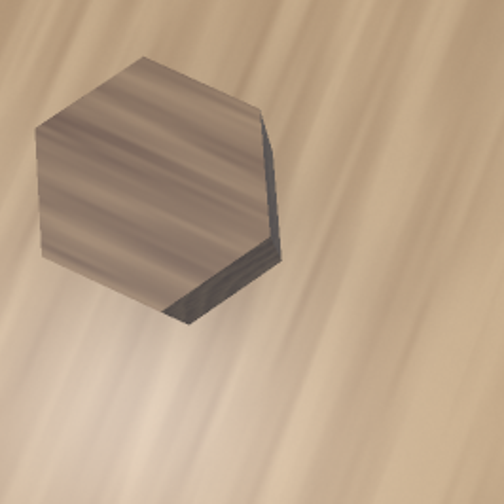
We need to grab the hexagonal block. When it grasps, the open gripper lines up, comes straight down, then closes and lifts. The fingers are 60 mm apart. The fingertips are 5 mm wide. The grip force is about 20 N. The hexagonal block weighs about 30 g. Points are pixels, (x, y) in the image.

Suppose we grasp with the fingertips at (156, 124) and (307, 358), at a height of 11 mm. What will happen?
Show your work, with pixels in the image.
Way in: a finger hits the hexagonal block at (134, 72).
Answer: A finger hits the hexagonal block on the way in.
